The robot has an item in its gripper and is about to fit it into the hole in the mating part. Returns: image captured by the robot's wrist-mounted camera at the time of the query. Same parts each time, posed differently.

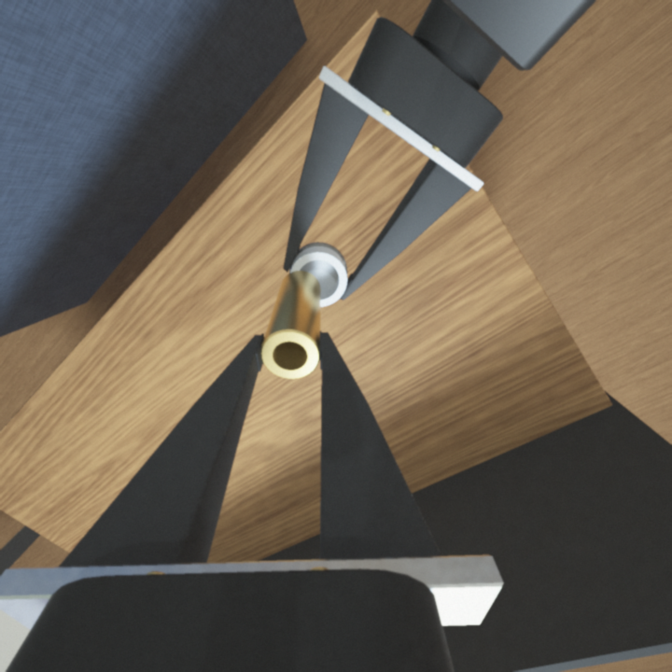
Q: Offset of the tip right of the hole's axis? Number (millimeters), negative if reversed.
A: -13

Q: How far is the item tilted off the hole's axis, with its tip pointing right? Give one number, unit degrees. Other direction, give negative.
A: 0

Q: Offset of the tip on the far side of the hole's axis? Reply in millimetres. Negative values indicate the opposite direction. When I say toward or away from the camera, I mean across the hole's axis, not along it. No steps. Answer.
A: 9
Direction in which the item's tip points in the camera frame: [-0.01, -0.51, 0.86]

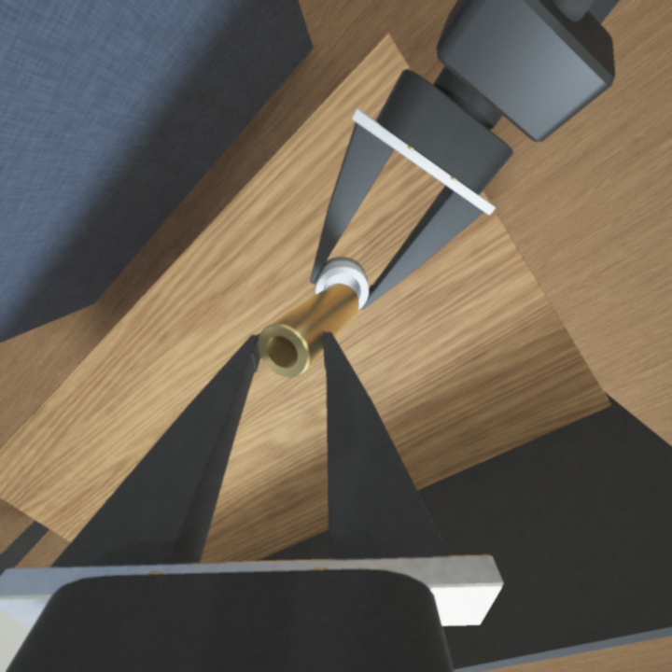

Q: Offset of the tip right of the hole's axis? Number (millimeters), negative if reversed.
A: -3

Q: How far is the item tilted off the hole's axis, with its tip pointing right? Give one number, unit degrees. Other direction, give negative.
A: 21

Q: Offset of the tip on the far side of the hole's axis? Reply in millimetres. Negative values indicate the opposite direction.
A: -1
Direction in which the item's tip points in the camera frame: [0.38, -0.38, 0.84]

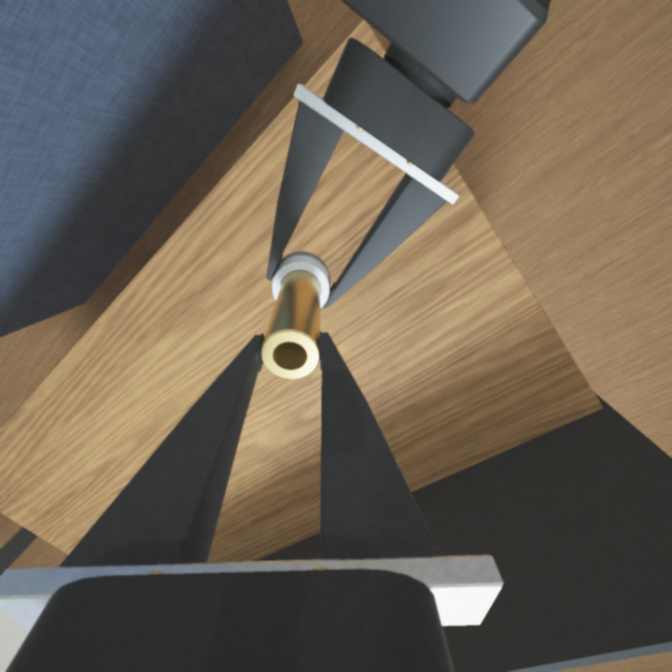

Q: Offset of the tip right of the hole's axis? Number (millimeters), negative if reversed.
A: 0

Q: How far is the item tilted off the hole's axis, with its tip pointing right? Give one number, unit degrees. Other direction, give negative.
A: 0

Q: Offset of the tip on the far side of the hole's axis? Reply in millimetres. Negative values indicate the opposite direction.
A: 0
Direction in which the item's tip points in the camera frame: [-0.01, -0.51, 0.86]

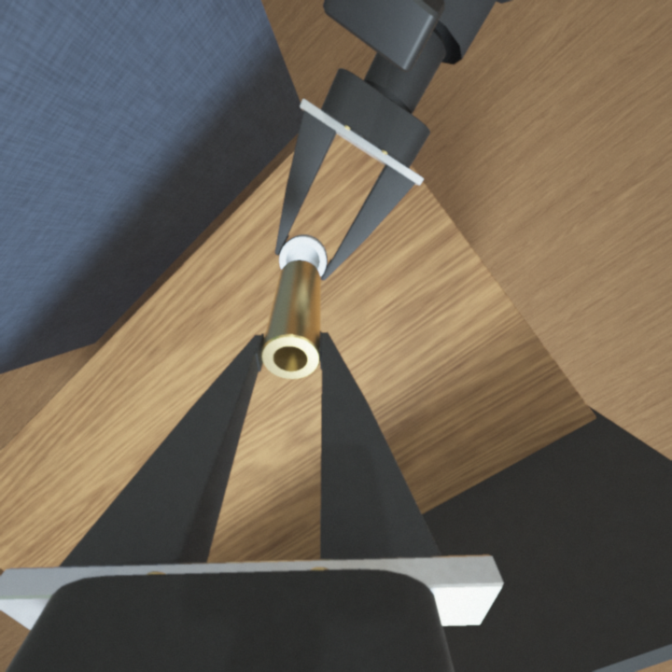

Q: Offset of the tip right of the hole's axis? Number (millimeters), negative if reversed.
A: 2

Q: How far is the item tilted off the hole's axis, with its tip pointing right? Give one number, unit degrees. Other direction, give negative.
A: 0

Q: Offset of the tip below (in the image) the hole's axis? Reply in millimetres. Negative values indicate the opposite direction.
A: 5
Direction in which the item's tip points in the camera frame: [-0.01, -0.62, 0.79]

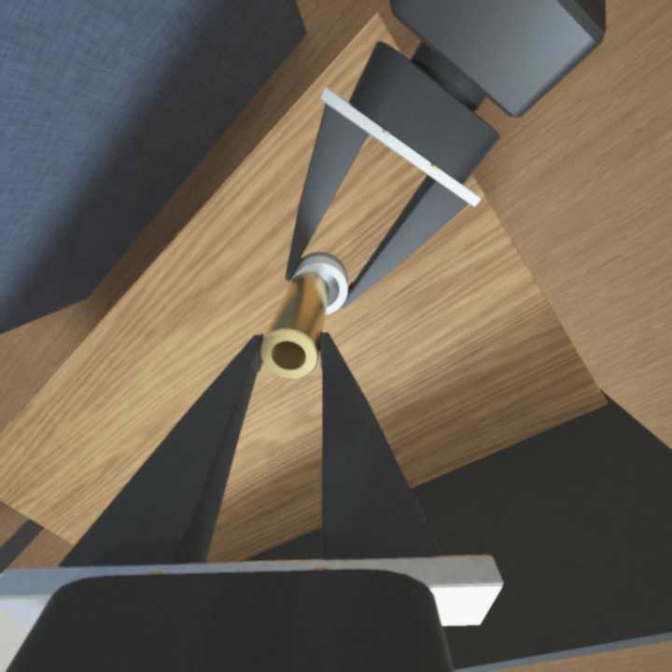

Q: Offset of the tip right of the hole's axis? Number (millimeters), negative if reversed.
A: -8

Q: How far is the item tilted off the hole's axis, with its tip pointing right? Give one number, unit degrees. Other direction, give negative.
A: 5
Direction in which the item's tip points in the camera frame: [0.08, -0.50, 0.86]
